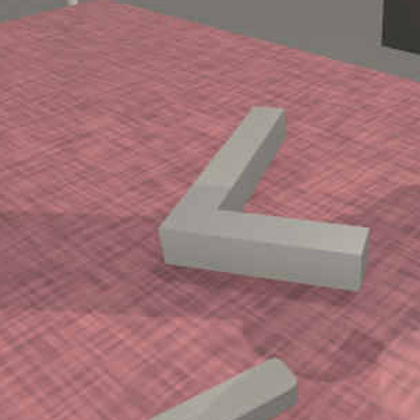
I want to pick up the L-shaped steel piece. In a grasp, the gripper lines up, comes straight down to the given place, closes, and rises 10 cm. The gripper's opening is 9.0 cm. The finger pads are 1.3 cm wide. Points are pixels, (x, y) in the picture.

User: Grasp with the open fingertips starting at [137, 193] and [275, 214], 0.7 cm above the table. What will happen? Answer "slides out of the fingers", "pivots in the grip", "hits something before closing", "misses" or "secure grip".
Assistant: secure grip
